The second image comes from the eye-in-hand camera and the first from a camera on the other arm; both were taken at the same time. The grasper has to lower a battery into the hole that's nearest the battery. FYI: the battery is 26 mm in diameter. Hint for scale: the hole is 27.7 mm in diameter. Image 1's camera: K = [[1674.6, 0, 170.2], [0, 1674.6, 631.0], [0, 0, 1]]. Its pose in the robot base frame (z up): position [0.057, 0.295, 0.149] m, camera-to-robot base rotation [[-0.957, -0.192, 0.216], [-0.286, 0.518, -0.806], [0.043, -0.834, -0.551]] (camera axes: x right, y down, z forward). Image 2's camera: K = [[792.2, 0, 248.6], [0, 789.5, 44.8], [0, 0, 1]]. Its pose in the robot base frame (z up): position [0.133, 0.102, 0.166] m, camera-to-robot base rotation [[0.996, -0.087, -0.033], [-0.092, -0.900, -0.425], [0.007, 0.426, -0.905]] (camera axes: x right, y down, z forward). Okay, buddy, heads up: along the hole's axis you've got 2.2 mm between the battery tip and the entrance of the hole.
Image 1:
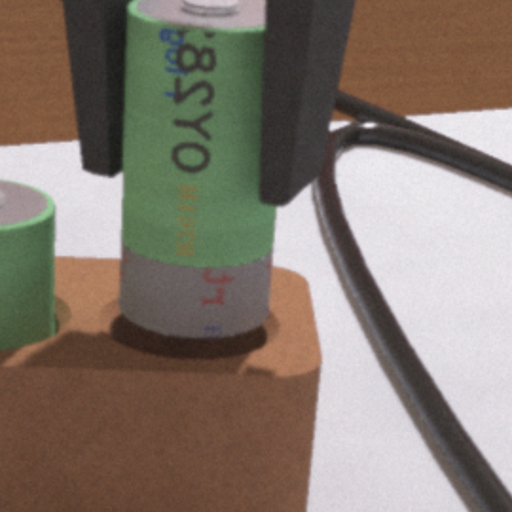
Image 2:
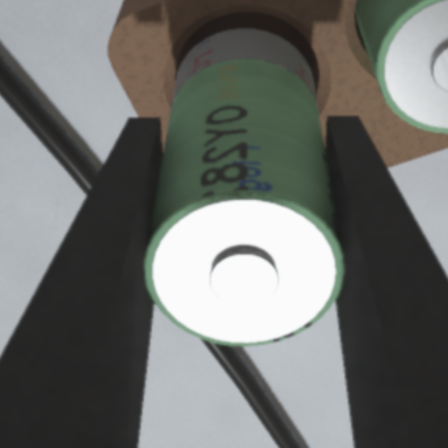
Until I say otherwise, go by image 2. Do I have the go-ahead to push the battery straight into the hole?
Yes. It's lined up and straight, so guide it straight in.
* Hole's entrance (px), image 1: (188, 321)
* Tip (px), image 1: (193, 308)
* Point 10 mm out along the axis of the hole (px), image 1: (191, 266)
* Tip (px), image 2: (244, 90)
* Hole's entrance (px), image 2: (247, 82)
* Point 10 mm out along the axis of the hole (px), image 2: (247, 109)
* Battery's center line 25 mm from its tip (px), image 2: (244, 166)
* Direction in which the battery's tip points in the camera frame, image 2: [0.00, -0.43, 0.90]
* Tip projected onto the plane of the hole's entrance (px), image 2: (244, 85)
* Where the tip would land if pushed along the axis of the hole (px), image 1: (193, 321)
